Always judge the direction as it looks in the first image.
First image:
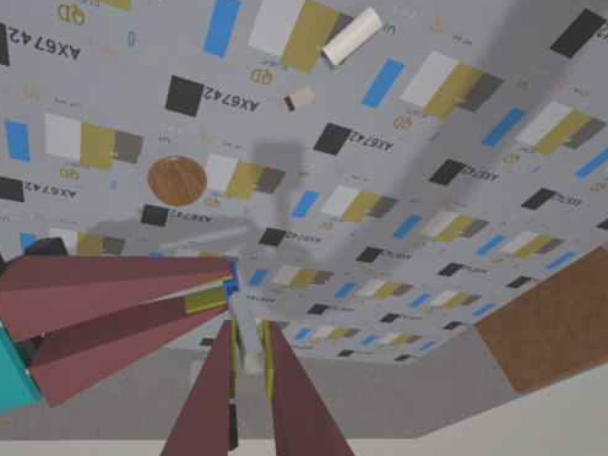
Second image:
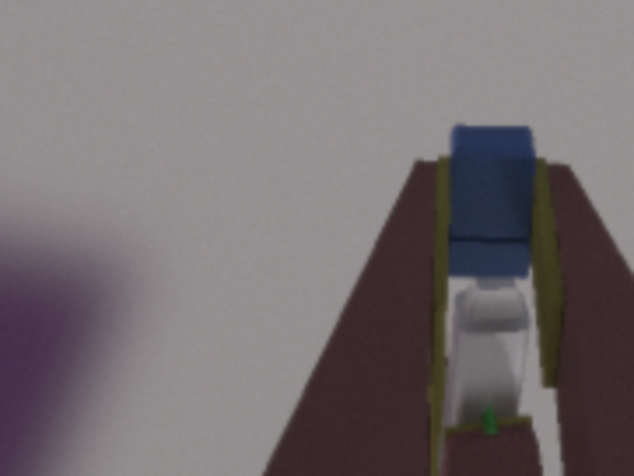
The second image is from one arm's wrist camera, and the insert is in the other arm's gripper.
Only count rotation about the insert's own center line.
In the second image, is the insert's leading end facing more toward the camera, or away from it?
Toward

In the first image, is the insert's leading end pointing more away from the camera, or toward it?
Away
